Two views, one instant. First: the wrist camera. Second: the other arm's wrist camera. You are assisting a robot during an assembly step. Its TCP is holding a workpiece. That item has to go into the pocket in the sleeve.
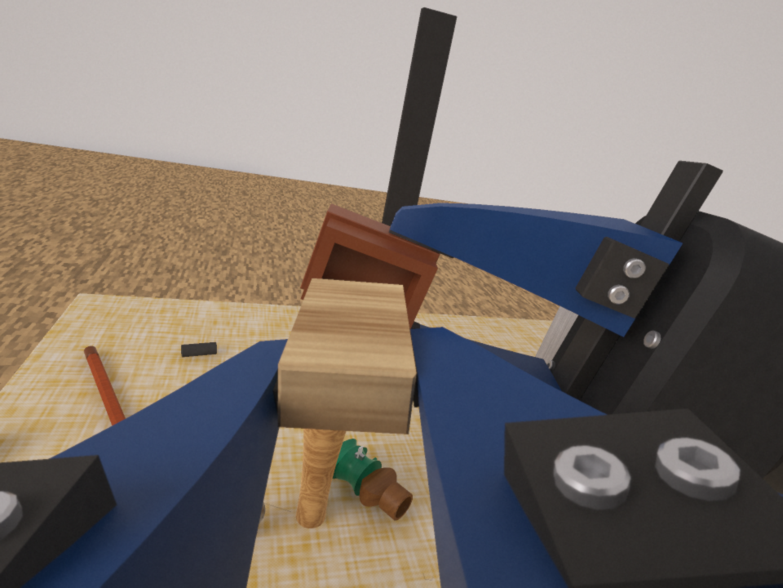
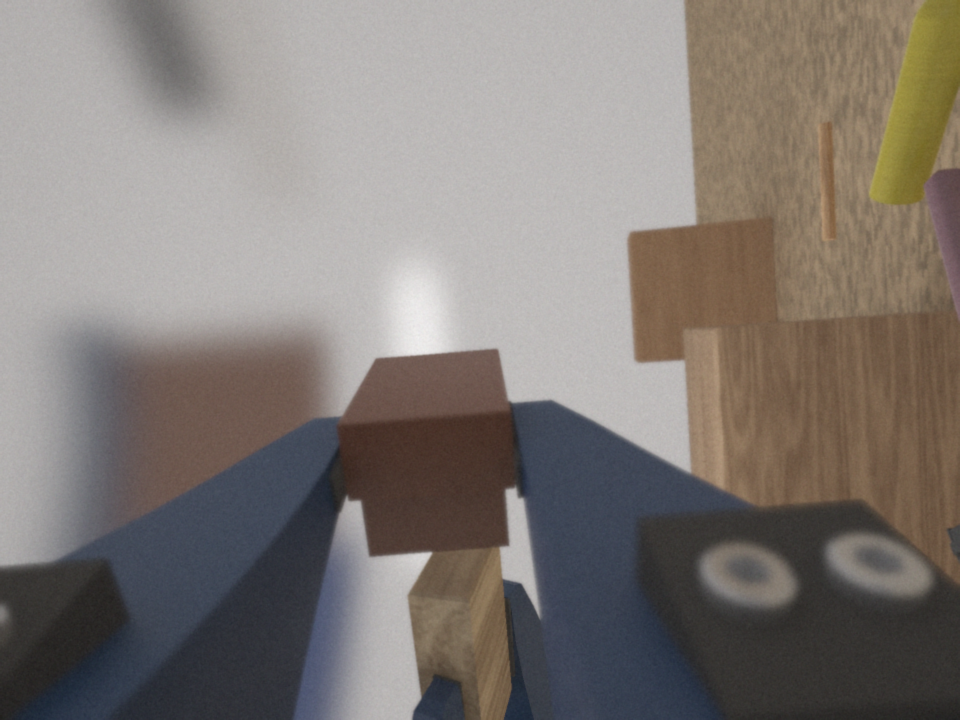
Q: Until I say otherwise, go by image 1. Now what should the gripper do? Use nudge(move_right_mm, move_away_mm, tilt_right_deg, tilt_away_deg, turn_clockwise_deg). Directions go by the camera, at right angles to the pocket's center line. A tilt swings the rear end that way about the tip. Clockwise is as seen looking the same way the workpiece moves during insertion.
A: nudge(2.9, -0.1, 0, 0, 17)
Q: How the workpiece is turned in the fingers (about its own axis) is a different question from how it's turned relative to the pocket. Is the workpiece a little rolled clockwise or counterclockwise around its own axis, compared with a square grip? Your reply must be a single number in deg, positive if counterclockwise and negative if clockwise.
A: -9
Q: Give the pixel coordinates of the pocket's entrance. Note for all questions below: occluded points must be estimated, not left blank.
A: (368,283)
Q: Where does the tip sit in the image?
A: (356,303)
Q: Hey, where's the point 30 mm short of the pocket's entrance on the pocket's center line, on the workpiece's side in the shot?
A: (366,328)
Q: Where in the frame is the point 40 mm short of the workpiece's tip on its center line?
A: (346,391)
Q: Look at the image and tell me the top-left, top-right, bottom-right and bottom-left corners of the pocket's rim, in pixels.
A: (334,242), (421,275), (400,322), (316,292)
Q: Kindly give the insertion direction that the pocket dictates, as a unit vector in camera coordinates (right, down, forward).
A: [-0.03, -0.36, 0.93]
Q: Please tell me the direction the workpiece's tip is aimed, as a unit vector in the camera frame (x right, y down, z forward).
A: [-0.03, -0.36, 0.93]
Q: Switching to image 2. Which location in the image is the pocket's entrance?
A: (443,499)
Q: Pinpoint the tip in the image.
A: (456,559)
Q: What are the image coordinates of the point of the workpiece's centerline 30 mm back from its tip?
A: (468,679)
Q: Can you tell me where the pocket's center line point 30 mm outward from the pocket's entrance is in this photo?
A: (457,630)
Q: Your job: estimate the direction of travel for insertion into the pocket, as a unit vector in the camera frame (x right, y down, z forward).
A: [-0.08, -0.96, -0.28]
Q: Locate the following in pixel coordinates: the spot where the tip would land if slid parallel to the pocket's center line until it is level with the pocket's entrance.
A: (449,491)
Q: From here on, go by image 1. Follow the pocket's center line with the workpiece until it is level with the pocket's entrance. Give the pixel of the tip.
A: (358,283)
